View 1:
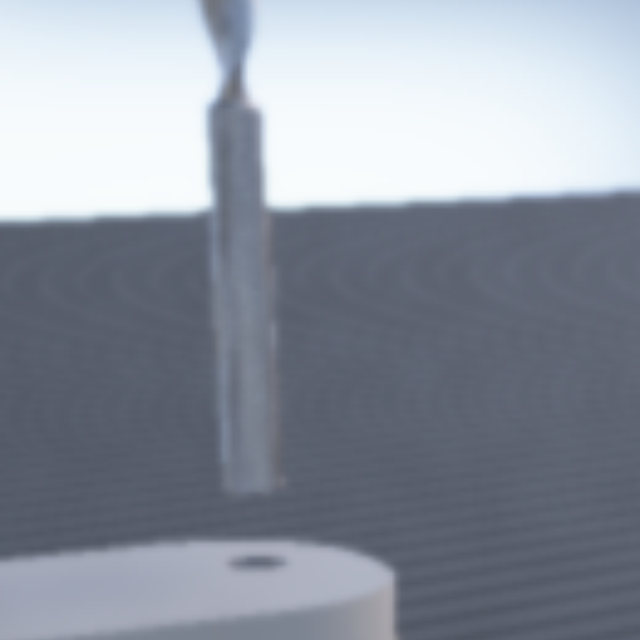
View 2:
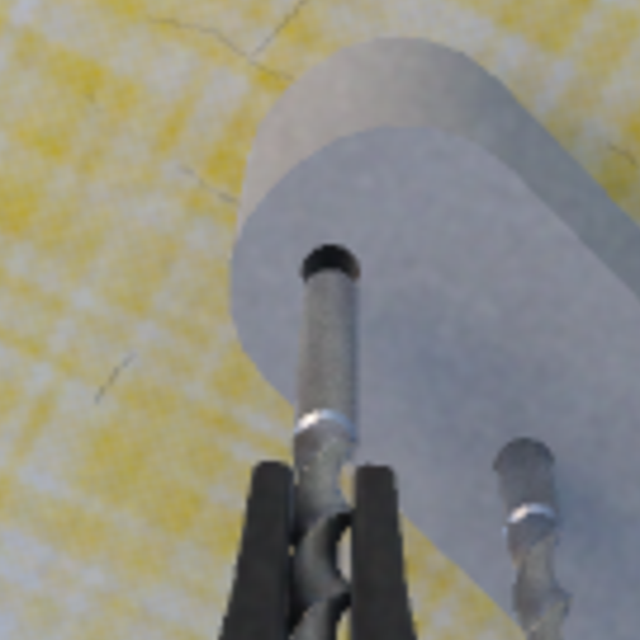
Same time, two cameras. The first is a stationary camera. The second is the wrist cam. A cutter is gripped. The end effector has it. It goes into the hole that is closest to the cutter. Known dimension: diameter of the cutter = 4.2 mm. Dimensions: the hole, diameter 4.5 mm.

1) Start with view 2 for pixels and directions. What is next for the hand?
It's lined up and straight, so push it straight in.
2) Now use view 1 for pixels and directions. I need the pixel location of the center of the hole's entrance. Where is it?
(256, 563)
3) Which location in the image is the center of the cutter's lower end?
(253, 493)
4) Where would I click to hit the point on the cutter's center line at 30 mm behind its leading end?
(232, 78)
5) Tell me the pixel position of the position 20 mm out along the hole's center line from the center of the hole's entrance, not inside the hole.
(243, 294)
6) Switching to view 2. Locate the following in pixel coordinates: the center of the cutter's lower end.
(330, 294)
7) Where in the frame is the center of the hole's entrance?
(330, 271)
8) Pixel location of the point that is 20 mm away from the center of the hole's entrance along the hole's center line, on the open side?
(326, 366)
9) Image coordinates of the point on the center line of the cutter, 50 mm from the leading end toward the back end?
(320, 593)
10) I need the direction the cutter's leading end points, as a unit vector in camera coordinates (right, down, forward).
[-0.02, -0.31, 0.95]
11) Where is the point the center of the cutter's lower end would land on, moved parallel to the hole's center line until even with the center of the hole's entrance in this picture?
(331, 271)
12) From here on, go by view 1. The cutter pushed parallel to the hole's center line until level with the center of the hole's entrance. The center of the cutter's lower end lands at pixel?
(257, 563)
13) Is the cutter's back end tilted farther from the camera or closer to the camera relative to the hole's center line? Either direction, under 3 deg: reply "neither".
neither
